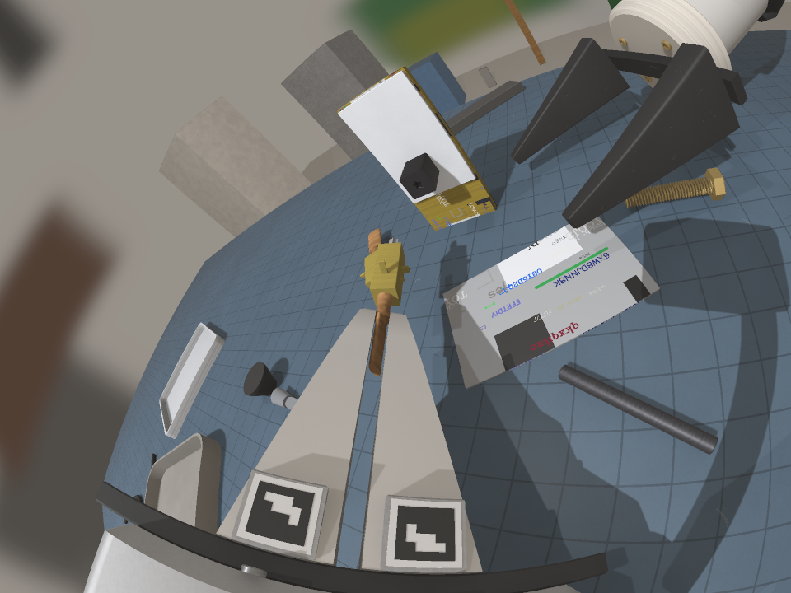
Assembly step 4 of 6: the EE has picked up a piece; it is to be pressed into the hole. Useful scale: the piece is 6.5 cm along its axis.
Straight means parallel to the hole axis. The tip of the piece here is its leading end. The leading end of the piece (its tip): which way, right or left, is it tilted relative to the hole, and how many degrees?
Left, 5°

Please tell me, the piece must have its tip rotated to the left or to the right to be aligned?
To the right.

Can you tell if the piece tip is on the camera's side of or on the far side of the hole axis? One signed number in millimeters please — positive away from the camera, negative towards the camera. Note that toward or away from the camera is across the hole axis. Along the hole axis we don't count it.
+16

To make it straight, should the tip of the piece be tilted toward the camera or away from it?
The tip should be tilted 3° toward the camera.

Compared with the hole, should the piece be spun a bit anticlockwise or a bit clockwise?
anticlockwise

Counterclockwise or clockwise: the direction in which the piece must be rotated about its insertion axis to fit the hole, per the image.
counterclockwise

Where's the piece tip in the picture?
[394, 240]

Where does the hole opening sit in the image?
[417, 185]

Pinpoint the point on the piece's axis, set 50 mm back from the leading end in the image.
[380, 333]

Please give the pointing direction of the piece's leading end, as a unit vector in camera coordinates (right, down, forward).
[0.10, -0.80, 0.60]

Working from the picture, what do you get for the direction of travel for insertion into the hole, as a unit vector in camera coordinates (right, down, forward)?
[0.20, -0.81, 0.55]

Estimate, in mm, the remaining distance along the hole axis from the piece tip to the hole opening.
25 mm

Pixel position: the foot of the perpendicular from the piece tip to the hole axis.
[409, 217]

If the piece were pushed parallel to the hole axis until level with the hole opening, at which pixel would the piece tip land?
[403, 207]

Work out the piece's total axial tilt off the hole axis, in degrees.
6°
